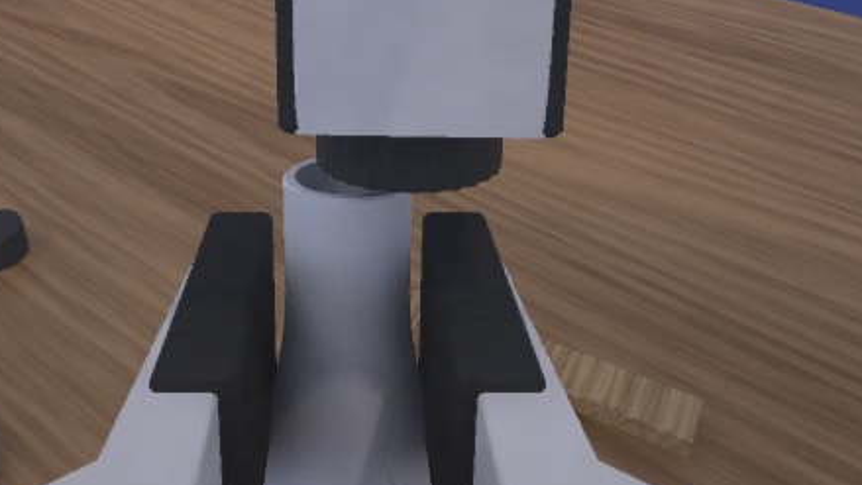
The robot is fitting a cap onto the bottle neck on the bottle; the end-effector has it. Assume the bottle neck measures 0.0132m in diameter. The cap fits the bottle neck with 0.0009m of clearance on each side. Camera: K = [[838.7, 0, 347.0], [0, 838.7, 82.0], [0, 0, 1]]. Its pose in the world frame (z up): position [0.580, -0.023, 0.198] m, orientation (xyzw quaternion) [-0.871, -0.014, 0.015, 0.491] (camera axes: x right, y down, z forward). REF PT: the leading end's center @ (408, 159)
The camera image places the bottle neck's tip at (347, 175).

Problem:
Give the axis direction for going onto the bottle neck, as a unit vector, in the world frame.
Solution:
[0.00, -0.30, -0.96]
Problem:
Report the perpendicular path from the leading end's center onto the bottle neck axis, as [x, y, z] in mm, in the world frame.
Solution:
[-6.2, 0.3, -0.1]
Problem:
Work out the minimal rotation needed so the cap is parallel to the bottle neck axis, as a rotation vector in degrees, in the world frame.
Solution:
[0, 0, 0]
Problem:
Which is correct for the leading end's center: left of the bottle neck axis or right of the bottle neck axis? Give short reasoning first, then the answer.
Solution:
Leading end at (408, 159), bottle neck at (347, 175)
Gap along the axis ≈ 1.9 mm
Pushed straight on, it lands at (408, 177)
Its miss has a component of 60.5 px right
Scale that way ≈ 9.81 px/mm
Offset = 60.5 / 9.81 = 6.2 mm
Final answer: right
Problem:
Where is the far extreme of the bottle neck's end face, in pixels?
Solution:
(349, 154)
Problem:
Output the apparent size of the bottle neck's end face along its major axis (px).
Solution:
129
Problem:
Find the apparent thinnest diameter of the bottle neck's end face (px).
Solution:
45
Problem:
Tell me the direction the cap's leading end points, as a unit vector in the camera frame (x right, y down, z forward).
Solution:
[0.00, 0.97, 0.24]
